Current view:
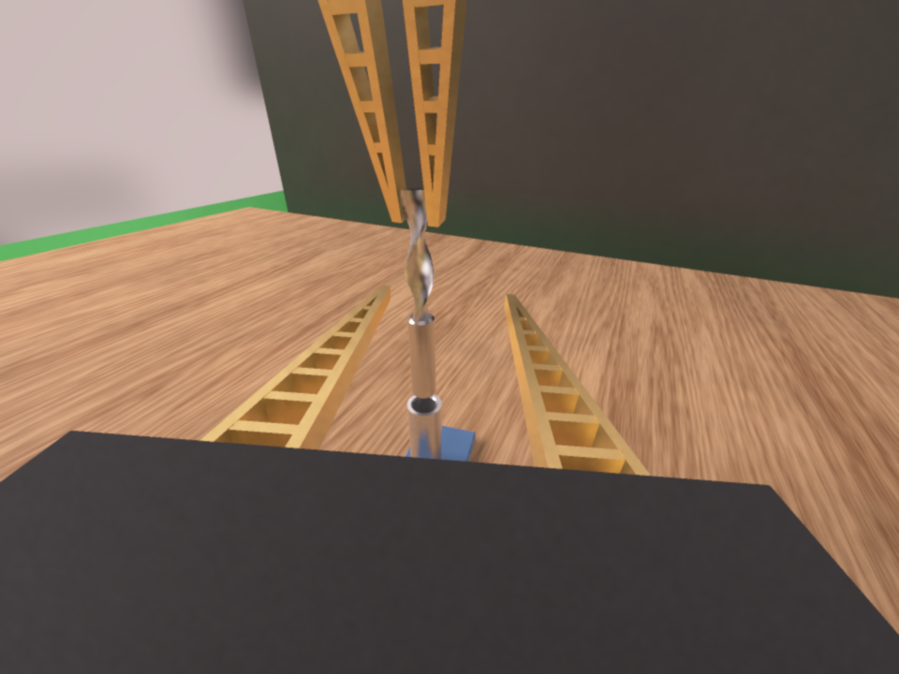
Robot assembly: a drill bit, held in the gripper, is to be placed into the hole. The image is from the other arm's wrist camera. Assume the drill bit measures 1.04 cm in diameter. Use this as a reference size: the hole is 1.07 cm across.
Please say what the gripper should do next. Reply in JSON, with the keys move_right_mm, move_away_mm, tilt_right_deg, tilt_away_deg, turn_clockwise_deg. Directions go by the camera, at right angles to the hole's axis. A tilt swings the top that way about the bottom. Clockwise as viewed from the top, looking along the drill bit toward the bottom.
{"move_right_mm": -0.1, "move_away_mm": -0.1, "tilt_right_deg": 0, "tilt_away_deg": 0, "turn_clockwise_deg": 0}
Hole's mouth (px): (424, 403)
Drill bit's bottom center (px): (424, 392)
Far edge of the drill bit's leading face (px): (424, 386)
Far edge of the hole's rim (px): (424, 396)
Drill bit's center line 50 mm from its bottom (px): (419, 285)
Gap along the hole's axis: 0.0066 m
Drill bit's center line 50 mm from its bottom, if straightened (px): (420, 285)
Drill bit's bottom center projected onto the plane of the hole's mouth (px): (424, 403)
